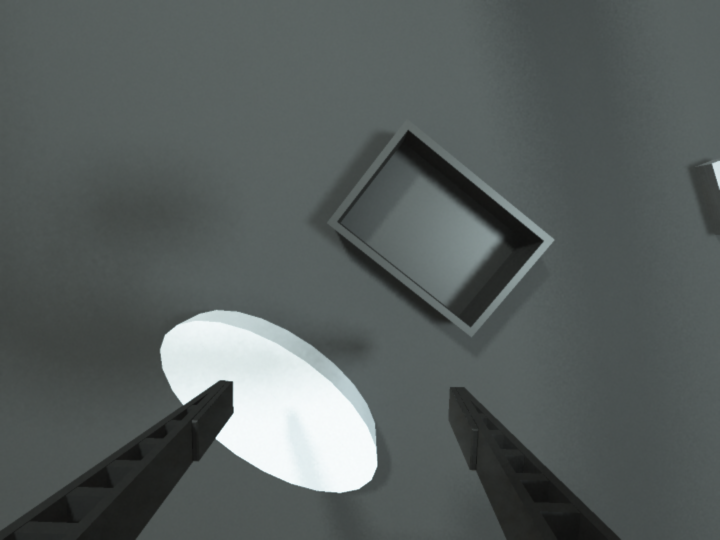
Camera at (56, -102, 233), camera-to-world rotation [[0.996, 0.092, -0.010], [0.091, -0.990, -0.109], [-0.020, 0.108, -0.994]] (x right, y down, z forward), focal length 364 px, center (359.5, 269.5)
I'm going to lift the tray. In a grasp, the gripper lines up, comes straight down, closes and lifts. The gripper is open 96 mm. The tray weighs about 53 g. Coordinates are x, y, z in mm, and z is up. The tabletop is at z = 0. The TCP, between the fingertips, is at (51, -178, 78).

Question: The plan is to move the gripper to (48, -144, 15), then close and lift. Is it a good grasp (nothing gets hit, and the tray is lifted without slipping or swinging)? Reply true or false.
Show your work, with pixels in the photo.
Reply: Open fingertips: (268, 296) and (426, 300)
Their height above the table: 15 mm
Way in: a finger hits the tray at (431, 305).
Answer: false

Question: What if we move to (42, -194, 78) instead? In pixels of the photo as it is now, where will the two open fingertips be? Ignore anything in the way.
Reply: (211, 428) and (423, 434)

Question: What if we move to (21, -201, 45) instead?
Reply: (198, 403) and (374, 408)
